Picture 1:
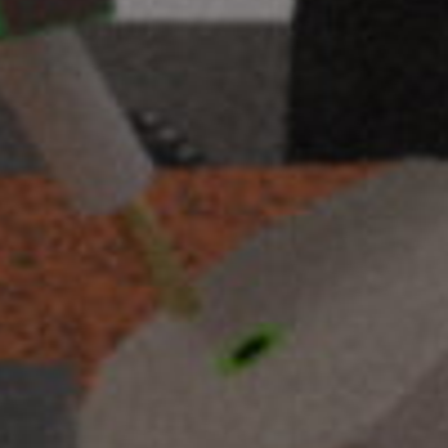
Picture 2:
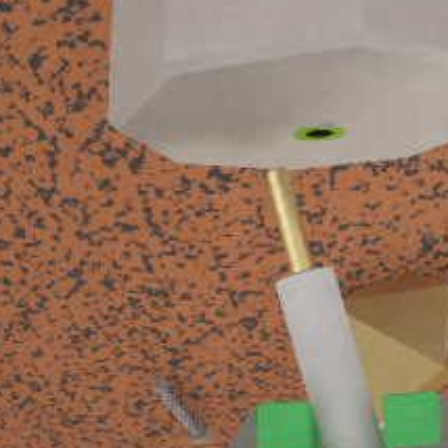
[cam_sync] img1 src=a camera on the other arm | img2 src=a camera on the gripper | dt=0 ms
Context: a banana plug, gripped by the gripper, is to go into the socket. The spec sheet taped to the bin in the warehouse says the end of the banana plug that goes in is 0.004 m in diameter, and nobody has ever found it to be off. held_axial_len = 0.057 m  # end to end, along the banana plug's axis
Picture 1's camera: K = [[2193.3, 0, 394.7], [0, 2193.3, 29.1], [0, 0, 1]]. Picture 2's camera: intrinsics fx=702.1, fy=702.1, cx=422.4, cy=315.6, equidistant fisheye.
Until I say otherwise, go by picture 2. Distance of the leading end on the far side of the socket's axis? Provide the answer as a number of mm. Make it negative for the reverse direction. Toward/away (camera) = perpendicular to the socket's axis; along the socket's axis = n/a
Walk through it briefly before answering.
Picture 2: leading end at (275, 169), socket at (319, 133)
Picture 1: leading end at (188, 311), socket at (250, 349)
Let g be the gap along the axis, d the offset away from picture 2's camera, and s the offset to the right in picture 2
s ≈ -7.4 mm
In picture 2 it looks 5.4 mm out along the axis: 0.96 g + 0.28 d + 0.01 s = 5.4
In picture 1 it looks -3.2 mm across the axis (right is positive): -0.99 d + 0.1 s = -3.2
Solving: g = 5.0 mm, d = 2.5 mm
So: 2.5
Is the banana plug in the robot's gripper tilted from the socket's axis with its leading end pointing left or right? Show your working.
Leading end at (275, 169)
30 mm back along its center line: (325, 348)
If it were straight, that would be at (287, 355)
The difference has a component of 38.2 px right
At about 6.28 px/mm, that's 38.2 / 6.28 = 6.1 mm
Its rear end leans asin(6.1 / 30) = 12° that way, so its leading end points left
So: left
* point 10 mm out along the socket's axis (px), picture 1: (201, 277)
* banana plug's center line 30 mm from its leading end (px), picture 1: (60, 99)
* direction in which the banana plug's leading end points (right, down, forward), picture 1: [0.40, 0.79, 0.47]
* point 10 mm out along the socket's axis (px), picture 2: (323, 193)
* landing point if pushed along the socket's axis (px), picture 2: (274, 140)
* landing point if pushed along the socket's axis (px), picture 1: (212, 346)
